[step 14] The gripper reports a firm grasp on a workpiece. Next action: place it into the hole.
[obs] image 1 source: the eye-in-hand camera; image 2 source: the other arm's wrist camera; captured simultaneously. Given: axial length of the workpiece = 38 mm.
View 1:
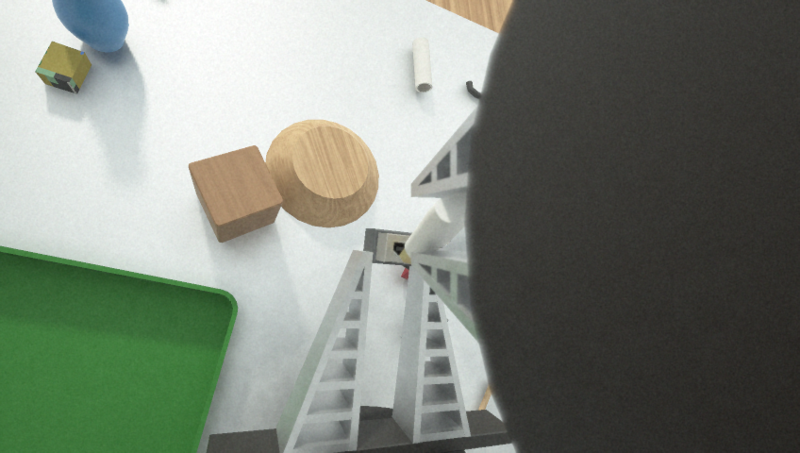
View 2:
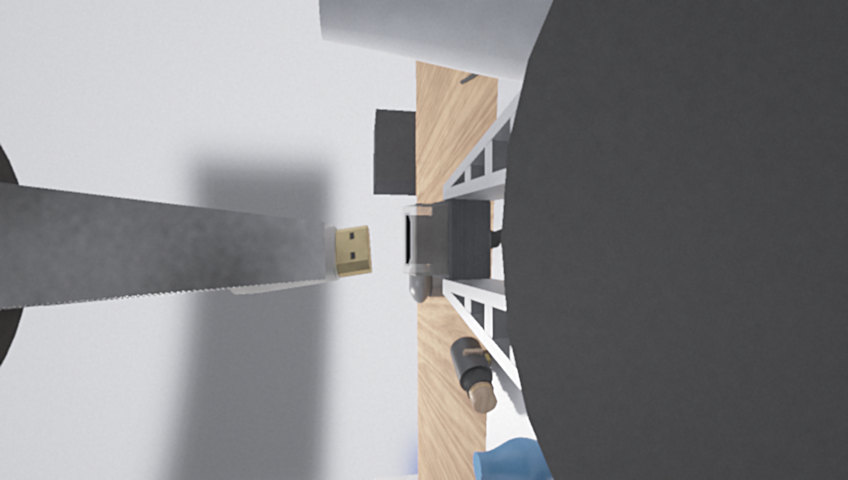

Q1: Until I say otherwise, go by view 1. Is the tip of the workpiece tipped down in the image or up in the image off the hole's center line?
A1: Down

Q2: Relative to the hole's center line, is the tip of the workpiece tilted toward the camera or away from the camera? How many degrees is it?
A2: 11.1 degrees away

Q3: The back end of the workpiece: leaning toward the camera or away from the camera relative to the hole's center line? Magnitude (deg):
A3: 11.1 degrees toward

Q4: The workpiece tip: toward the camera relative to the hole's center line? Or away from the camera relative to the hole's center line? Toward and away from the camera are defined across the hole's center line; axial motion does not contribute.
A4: Toward

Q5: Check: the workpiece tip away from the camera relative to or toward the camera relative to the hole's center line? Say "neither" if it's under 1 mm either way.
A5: Toward

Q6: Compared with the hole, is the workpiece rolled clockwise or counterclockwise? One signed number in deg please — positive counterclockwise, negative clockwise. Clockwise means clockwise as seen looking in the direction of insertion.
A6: 29.8

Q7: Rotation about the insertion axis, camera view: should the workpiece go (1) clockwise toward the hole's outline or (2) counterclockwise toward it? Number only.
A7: 1

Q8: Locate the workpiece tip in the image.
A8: (418, 252)

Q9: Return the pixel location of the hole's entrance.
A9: (410, 249)

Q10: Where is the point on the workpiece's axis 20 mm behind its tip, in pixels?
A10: (437, 230)

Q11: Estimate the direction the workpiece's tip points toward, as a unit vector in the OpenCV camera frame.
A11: [-0.24, 0.40, 0.88]

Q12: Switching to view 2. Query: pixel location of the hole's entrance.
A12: (408, 239)

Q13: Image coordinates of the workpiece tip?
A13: (369, 246)

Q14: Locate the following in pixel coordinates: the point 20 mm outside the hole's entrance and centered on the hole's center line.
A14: (339, 239)

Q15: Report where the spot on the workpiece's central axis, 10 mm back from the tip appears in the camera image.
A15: (334, 252)

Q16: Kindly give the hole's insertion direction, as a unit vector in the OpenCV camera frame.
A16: [0.93, 0.00, 0.38]

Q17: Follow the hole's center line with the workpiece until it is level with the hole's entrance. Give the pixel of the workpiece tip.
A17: (408, 246)

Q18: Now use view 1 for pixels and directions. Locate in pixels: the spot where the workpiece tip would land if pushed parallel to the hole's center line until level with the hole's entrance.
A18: (405, 250)

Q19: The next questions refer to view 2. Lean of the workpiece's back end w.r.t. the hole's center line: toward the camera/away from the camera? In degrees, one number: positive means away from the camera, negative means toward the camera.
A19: 23.4
